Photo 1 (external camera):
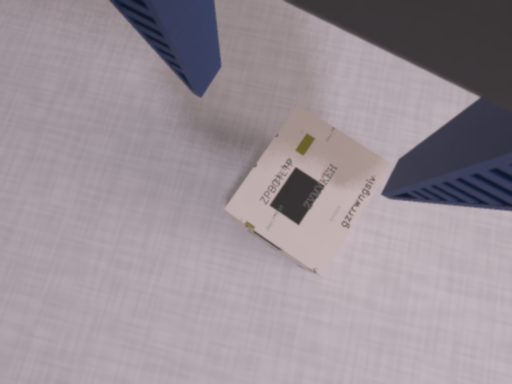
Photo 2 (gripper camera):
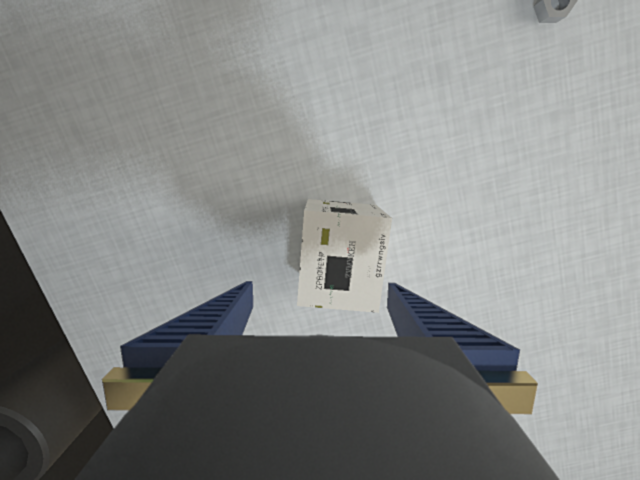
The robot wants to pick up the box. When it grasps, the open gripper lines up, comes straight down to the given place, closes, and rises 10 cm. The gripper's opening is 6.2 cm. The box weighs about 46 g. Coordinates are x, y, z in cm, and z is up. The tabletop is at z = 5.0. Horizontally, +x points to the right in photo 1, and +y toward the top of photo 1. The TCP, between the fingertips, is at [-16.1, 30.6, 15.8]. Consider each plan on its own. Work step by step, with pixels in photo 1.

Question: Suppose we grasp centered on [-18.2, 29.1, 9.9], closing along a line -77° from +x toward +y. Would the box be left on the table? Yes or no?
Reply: Open fingertips: [225, 144] and [252, 269]
Their height above the table: 4.9 cm
Way in: clear.
The fingers overlap it by 0.8 cm from their tips.
They meet a corner or a slope.
That's too steep for friction to hold.
Answer: Yes

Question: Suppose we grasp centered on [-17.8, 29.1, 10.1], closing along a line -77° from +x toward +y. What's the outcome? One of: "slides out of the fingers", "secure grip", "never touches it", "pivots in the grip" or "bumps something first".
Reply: Open fingertips: [234, 144] and [262, 271]
Their height above the table: 5.1 cm
Way in: clear.
The fingers overlap it by 0.6 cm from their tips.
They meet a corner or a slope.
That's too steep for friction to hold.
Answer: slides out of the fingers
